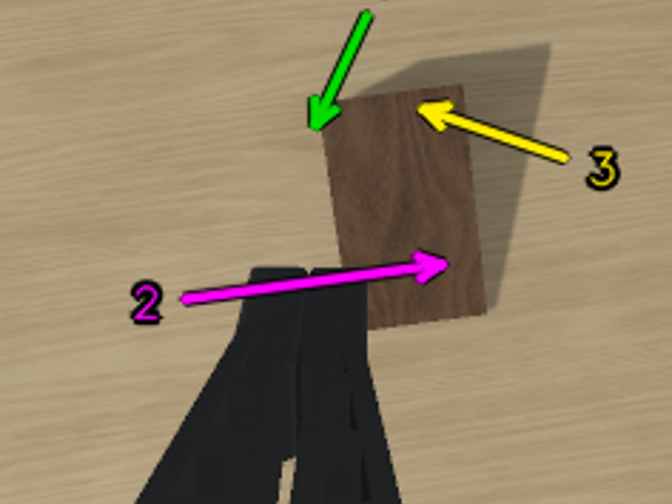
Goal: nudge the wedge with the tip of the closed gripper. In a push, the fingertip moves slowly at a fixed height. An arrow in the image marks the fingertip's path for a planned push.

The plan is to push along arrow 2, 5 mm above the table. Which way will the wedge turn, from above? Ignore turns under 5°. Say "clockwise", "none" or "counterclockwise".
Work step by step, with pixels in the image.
The push goes from [185, 299] to [441, 264].
In the image, it goes mostly right.
The center of mass is at [400, 179].
The push's line passes below the center of mass.
Pushing right, below the center of mass, turns it counterclockwise.
Answer: counterclockwise
